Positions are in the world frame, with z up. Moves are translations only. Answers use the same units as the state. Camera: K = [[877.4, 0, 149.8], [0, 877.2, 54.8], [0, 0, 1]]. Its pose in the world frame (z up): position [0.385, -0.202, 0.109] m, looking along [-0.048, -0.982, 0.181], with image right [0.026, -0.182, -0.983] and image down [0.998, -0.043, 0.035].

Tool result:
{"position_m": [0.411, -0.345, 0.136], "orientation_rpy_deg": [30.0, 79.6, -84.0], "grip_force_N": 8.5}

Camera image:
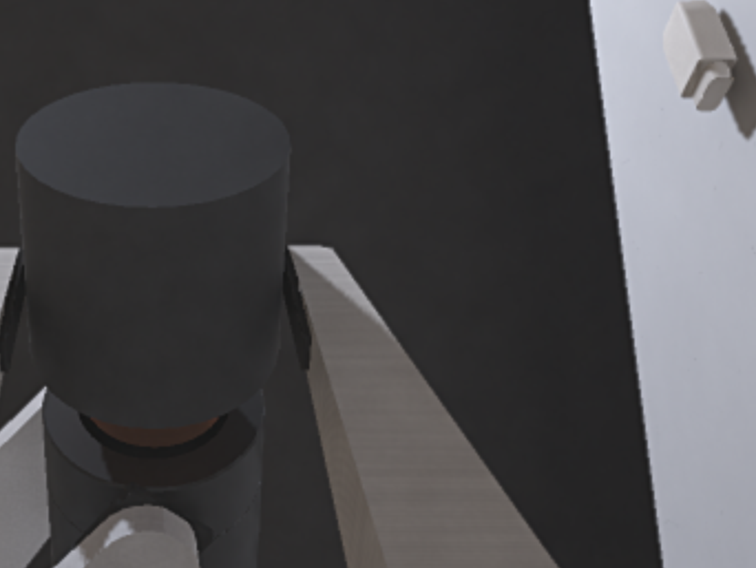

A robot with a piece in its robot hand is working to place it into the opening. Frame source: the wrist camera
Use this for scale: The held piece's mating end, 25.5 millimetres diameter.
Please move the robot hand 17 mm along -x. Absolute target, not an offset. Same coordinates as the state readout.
[0.394, -0.345, 0.136]
